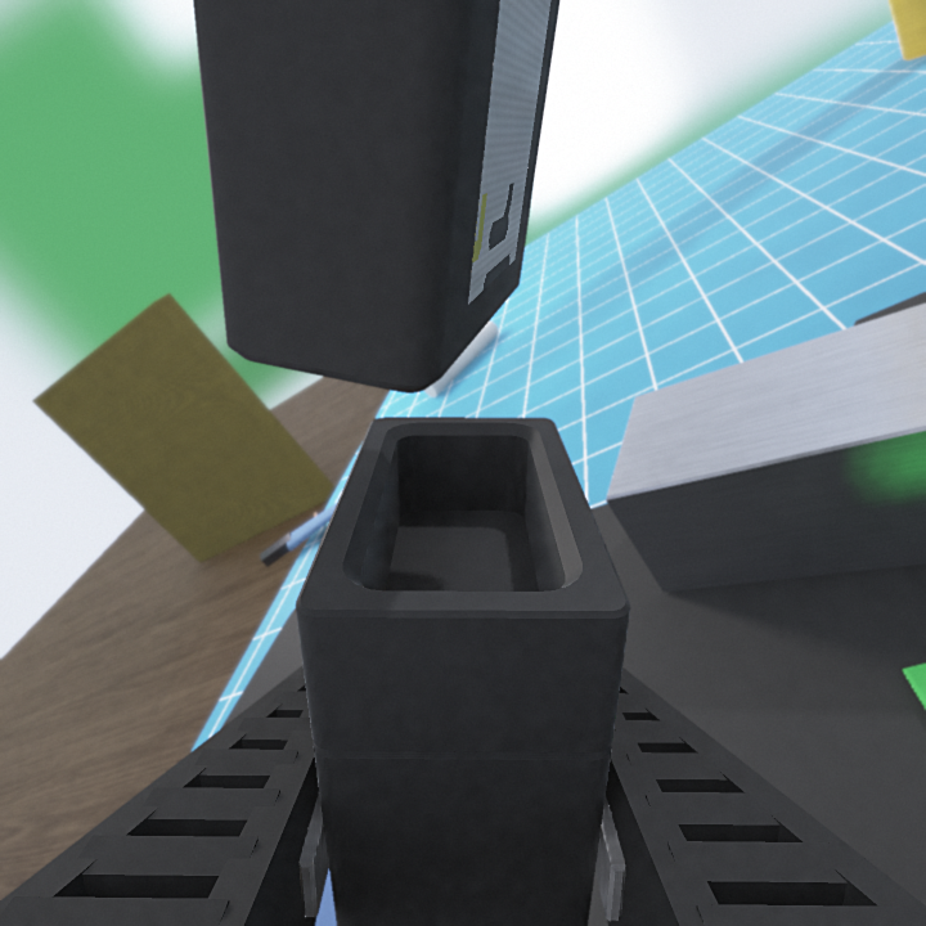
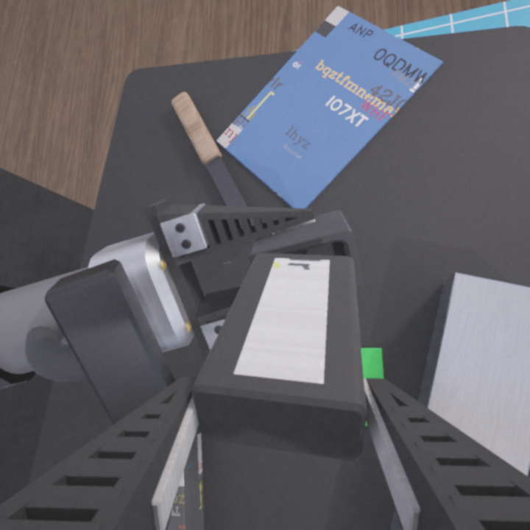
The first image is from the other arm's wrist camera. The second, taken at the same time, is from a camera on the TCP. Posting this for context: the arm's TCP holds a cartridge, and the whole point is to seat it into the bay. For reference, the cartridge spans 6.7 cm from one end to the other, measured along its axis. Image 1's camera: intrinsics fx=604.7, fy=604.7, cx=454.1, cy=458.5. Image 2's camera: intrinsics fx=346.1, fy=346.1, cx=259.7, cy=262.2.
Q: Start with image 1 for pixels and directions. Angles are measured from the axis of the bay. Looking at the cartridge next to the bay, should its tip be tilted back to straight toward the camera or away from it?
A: Its tip should be tilted back toward the camera.

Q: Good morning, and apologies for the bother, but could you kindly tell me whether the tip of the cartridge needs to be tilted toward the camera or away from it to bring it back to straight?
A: Toward

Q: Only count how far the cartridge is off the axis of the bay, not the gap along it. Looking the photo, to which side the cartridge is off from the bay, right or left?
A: Left

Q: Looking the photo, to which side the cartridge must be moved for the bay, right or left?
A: Right

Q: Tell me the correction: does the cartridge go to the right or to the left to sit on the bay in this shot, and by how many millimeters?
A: To the right, 5.8 millimeters

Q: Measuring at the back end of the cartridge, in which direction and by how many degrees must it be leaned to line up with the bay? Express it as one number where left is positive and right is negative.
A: +5°
